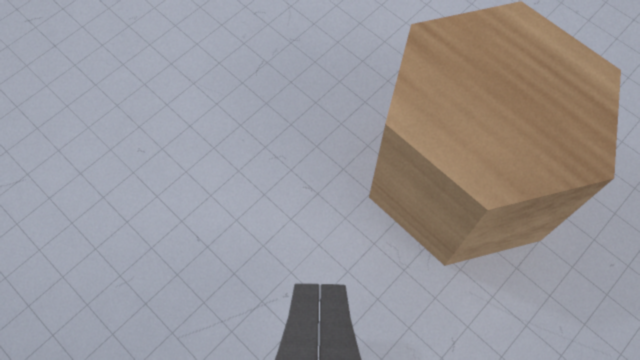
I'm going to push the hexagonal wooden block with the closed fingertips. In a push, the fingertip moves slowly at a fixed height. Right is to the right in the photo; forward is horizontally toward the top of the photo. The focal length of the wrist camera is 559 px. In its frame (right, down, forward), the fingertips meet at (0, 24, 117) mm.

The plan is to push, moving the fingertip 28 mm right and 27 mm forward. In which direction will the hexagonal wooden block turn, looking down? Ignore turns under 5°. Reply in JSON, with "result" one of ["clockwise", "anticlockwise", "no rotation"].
{"result": "no rotation"}

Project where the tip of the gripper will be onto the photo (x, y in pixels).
(440, 177)

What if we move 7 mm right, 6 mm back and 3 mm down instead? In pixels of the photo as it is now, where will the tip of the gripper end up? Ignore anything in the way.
(352, 329)

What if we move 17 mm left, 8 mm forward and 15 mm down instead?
(248, 276)
